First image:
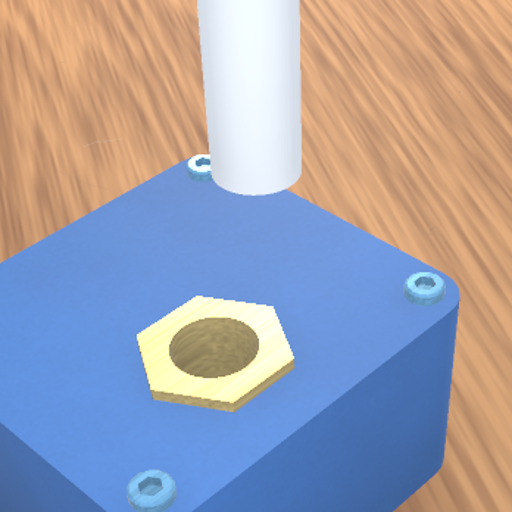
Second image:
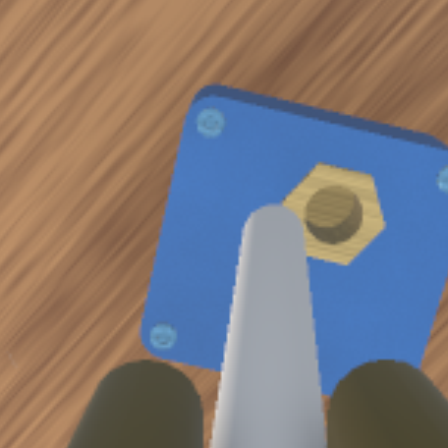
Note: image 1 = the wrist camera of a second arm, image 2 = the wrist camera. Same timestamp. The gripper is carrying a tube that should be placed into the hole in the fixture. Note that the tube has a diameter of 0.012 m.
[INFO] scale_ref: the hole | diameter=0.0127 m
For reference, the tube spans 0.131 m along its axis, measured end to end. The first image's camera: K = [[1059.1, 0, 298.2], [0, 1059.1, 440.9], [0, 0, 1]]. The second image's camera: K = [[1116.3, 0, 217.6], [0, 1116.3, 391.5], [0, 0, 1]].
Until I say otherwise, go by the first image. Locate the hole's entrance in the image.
(214, 346)
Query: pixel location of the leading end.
(256, 170)
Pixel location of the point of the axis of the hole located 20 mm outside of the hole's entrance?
(199, 228)
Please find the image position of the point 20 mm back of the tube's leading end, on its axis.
(249, 21)
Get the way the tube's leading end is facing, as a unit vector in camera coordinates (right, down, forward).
[0.01, 0.70, 0.71]
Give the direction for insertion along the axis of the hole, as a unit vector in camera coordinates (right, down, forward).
[0.04, 0.68, 0.74]
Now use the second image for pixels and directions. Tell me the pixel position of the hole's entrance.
(333, 215)
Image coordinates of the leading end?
(273, 234)
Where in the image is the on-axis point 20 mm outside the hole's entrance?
(342, 233)
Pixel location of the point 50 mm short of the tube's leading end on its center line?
(272, 297)
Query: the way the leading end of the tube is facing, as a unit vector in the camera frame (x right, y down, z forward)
[0.05, -0.33, 0.94]
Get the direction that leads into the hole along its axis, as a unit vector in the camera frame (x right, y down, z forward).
[0.01, -0.33, 0.94]
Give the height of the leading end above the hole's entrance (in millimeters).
20.4 mm
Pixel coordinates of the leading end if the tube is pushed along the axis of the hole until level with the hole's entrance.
(270, 216)
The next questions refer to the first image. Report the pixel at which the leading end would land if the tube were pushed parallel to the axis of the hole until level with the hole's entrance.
(265, 290)
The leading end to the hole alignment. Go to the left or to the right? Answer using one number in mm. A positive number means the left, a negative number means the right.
8.1
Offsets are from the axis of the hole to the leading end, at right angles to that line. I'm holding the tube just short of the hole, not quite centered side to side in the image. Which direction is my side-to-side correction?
Leftward.
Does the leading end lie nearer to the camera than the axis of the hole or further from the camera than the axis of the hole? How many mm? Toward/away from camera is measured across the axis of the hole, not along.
Further, 11.1 mm
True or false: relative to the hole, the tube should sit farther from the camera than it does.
False
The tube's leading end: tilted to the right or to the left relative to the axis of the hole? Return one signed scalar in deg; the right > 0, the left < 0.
-1
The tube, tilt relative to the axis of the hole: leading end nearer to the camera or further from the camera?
Nearer
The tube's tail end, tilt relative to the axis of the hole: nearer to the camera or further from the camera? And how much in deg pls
Further, 2°
